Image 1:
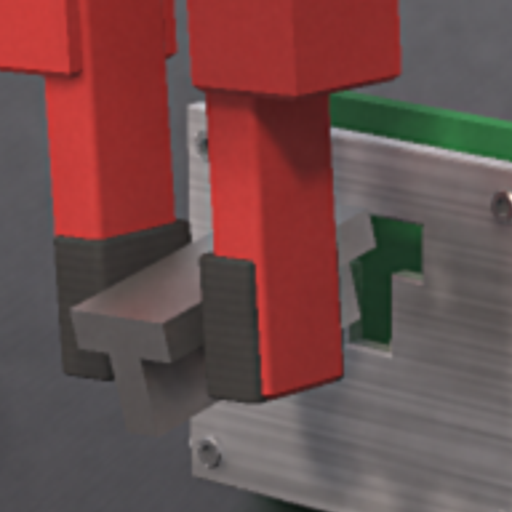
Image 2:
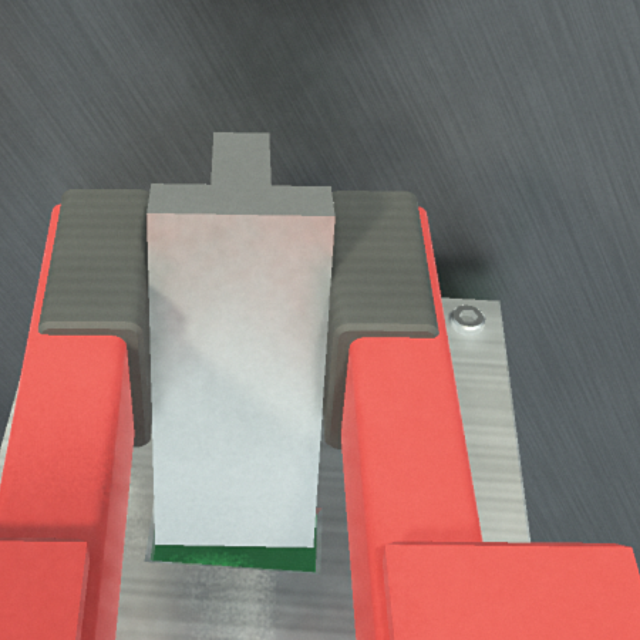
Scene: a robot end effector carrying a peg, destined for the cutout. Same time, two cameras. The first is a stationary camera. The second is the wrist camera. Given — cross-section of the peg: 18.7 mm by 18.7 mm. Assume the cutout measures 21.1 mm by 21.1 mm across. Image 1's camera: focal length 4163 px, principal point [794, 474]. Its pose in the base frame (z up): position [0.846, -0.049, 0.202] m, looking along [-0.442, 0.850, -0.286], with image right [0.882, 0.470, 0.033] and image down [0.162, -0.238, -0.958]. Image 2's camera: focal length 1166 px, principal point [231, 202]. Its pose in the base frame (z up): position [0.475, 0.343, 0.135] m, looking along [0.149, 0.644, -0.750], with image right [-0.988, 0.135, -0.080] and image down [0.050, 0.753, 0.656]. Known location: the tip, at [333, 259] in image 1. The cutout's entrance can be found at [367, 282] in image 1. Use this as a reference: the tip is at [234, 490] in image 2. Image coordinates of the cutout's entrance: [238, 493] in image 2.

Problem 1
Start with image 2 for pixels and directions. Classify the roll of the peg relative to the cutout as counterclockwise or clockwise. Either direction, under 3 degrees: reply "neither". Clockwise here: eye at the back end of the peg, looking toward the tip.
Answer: counterclockwise
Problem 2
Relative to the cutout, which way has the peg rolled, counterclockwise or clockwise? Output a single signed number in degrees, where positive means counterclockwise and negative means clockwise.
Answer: 4
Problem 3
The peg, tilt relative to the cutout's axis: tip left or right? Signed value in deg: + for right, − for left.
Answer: -1
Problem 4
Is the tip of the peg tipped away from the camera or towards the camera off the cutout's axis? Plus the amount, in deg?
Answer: towards, 12 degrees
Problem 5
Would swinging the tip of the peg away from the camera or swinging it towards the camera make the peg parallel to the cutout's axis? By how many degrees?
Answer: away, 12 degrees
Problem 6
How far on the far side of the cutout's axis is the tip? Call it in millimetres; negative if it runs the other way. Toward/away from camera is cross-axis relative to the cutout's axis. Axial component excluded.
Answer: -5.1
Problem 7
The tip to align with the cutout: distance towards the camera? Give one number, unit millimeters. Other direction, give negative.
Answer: -5.1
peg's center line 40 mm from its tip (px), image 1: [153, 361]
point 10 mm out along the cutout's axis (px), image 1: [324, 294]
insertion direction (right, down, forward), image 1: [0.58, -0.21, 0.78]
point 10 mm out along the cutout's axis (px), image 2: [239, 447]
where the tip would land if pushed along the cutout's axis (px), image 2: [234, 526]
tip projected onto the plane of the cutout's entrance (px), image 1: [368, 250]
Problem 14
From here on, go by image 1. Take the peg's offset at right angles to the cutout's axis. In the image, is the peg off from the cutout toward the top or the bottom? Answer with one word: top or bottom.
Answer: top
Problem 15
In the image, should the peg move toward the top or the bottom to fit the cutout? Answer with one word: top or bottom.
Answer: bottom
